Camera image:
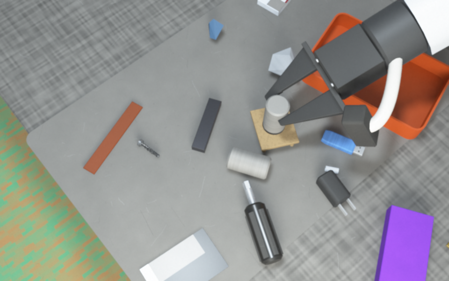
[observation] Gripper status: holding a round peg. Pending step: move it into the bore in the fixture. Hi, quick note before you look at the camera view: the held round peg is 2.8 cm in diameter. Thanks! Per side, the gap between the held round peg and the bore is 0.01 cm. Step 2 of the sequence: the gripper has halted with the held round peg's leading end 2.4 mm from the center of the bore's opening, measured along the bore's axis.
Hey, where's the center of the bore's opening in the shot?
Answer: (273, 124)
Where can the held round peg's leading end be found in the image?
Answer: (273, 123)
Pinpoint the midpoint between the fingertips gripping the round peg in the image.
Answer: (272, 111)
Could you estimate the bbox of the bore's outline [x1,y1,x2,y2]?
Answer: [262, 114, 285, 134]
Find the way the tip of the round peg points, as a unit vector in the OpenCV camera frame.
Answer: [-0.01, 0.40, 0.91]
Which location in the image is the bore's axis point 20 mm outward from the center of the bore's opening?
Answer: (275, 117)
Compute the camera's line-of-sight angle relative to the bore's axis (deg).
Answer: 26 deg
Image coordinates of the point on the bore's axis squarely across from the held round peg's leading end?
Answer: (273, 123)
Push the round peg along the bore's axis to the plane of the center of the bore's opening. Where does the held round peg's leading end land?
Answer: (273, 124)
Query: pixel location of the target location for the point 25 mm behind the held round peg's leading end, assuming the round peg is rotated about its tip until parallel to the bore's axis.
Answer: (276, 114)
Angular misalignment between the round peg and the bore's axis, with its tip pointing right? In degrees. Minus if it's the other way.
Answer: +1
